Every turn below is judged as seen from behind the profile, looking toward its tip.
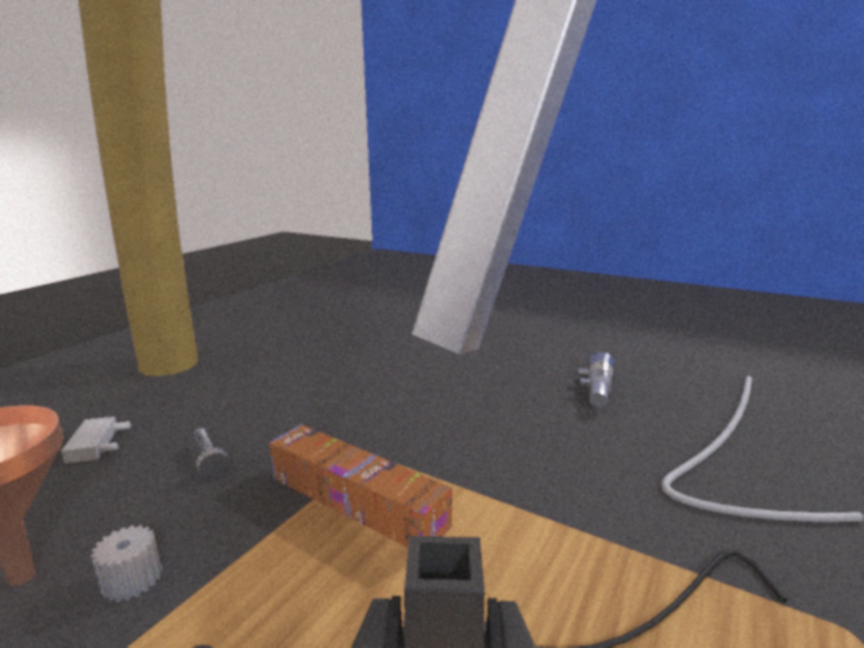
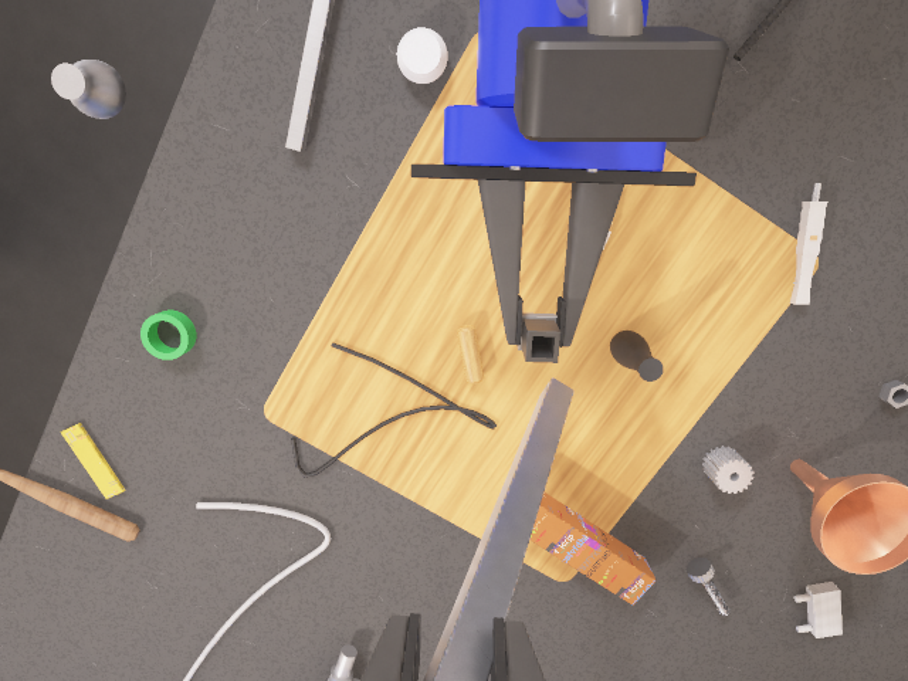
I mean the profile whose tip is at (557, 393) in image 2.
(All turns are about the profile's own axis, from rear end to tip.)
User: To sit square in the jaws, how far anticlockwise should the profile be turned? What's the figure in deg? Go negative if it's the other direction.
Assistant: 25

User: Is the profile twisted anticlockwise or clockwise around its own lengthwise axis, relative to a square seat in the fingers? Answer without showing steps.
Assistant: Clockwise
